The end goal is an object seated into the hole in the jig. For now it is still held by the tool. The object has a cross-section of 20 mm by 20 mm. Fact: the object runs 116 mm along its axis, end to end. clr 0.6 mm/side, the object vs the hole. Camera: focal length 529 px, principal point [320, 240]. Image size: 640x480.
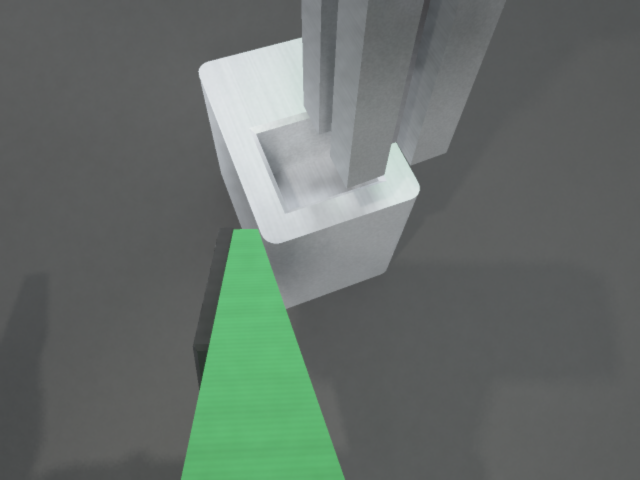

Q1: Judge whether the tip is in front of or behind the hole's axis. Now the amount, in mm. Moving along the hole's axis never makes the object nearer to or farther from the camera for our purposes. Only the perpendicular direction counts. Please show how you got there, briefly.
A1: Tip at [373, 128], hole at [316, 154]
Gap along the axis ≈ 18.1 mm
Pushed straight in, it lands at [362, 180]
Its miss has a component of 19.9 px toward the viewer
Scale that way ≈ 3.81 px/mm
Offset = 19.9 / 3.81 = 5.2 mm
So: 5.2 mm in front

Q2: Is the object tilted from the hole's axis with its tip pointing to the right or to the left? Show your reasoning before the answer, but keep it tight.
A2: Tip at [373, 128]
20 mm back along its center line: [387, 46]
If it were straight, that would be at [391, 47]
The difference has a component of 4.1 px to the left
At about 6.55 px/mm, that's 4.1 / 6.55 = 0.6 mm
Its tail end leans asin(0.6 / 20) = 2° that way, so its tip points to the right
So: Right

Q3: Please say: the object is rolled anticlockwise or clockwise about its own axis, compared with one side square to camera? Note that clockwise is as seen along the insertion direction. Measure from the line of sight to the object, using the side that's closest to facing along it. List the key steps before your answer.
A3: Across its tip, its midline runs from [324, 145] to [420, 112]
Square to the camera, that would run from [320, 120] to [426, 136]
So it's rolled about 33° anticlockwise
So: Anticlockwise

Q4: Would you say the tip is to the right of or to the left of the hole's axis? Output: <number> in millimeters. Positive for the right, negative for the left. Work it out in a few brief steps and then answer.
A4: Tip at [373, 128], hole at [316, 154]
Gap along the axis ≈ 18.1 mm
Pushed straight in, it lands at [362, 180]
Its miss has a component of 48.6 px to the right
Scale that way ≈ 4.55 px/mm
Offset = 48.6 / 4.55 = 10.7 mm
So: 10.7

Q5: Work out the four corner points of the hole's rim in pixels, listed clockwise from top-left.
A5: [255, 130], [342, 105], [379, 178], [288, 207]

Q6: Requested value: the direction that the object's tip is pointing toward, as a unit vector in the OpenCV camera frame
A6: [-0.01, 0.44, 0.90]

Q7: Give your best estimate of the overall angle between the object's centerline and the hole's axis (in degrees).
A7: 2
